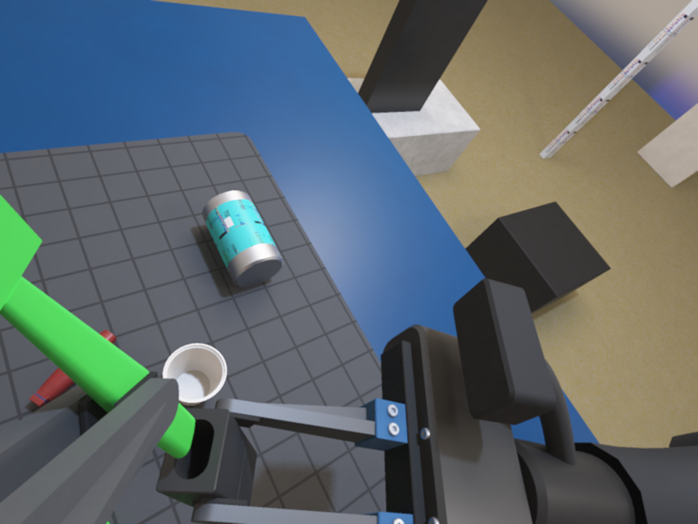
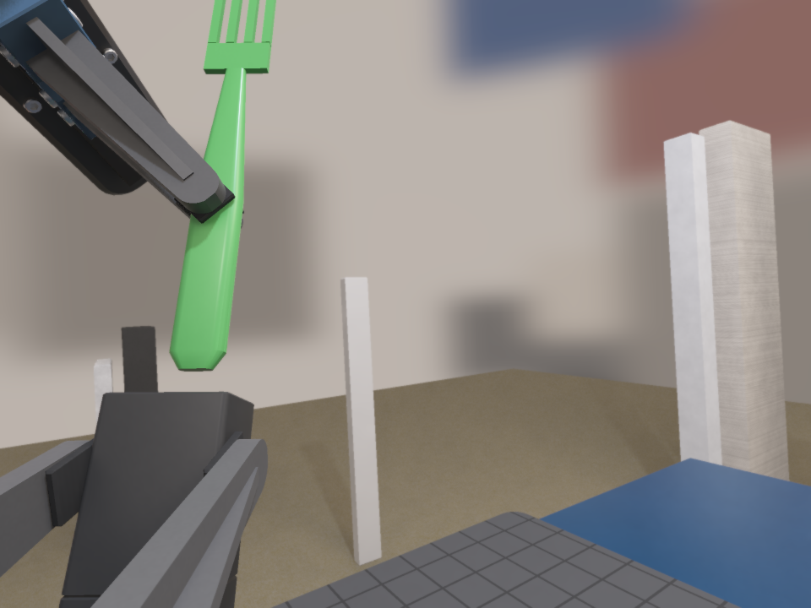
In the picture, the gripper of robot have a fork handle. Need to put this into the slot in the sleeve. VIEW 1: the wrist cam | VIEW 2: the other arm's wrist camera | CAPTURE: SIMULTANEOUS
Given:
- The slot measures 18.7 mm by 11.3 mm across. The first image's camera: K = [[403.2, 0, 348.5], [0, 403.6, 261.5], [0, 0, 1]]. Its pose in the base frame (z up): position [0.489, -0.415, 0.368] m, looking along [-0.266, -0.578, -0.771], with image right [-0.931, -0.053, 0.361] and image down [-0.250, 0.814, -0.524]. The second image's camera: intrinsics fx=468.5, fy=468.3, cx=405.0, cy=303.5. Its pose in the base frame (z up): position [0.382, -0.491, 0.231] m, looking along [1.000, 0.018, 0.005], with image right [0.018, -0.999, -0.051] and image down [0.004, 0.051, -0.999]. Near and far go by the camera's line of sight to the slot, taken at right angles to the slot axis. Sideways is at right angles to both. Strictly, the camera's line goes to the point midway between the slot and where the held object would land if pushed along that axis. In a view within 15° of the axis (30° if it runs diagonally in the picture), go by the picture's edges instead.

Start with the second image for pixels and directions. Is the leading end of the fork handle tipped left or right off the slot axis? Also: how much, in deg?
0 deg
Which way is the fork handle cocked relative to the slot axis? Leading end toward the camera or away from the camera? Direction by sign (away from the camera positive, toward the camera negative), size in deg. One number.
-1
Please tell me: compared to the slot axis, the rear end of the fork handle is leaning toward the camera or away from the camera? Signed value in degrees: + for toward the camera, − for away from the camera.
-1
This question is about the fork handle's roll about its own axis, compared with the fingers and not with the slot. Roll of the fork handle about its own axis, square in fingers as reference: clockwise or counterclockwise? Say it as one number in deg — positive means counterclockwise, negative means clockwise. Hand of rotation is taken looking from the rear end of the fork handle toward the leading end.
0
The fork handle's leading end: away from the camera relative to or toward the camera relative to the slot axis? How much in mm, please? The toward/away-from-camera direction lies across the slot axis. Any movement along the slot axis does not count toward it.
0 mm
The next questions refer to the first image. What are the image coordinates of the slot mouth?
(194, 447)
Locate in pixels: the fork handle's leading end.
(187, 439)
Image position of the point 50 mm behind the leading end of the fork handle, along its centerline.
(120, 384)
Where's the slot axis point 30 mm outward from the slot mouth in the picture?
(164, 422)
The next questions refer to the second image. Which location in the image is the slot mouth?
(184, 398)
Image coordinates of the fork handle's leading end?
(195, 369)
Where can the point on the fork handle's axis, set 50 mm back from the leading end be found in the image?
(220, 184)
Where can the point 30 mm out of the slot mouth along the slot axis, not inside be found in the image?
(203, 274)
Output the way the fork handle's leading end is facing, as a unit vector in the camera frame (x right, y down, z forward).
[0.02, 0.94, -0.34]
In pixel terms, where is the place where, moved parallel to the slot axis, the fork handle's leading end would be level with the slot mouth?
(191, 398)
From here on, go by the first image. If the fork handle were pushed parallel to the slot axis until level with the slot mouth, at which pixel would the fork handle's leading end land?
(192, 444)
